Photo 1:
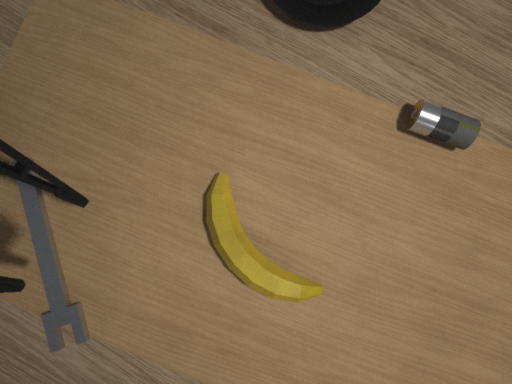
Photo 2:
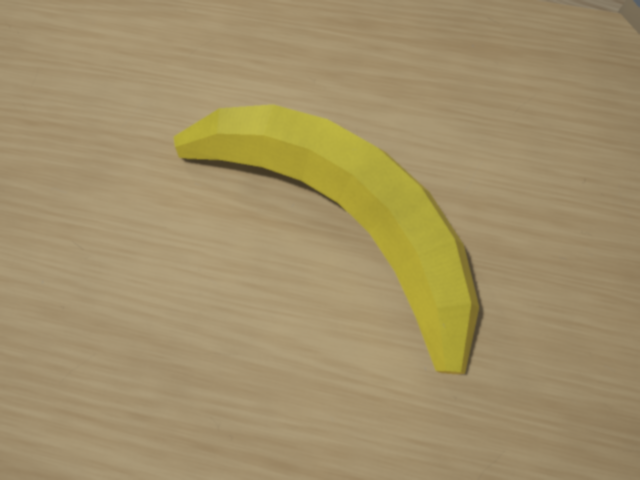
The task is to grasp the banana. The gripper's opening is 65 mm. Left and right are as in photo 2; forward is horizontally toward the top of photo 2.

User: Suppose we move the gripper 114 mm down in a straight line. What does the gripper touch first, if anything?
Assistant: Nothing
